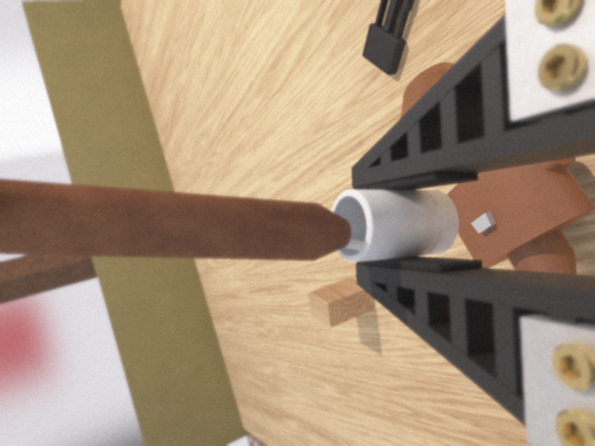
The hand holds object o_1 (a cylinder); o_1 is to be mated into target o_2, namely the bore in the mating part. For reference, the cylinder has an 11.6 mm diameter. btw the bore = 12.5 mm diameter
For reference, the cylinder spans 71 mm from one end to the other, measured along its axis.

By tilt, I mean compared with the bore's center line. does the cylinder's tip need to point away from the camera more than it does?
yes
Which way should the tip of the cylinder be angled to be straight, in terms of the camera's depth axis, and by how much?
Away from the camera, 5°
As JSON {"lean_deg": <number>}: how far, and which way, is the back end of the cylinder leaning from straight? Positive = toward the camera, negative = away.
{"lean_deg": -5}
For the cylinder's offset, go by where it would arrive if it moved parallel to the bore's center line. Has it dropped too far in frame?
Yes
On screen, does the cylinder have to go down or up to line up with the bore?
Up
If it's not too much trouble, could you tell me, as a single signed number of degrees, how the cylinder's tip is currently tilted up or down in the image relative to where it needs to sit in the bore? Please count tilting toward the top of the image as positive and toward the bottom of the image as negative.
-5°
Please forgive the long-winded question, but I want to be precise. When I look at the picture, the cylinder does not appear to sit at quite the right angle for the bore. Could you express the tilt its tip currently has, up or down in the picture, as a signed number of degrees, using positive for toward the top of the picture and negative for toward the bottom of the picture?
-5°
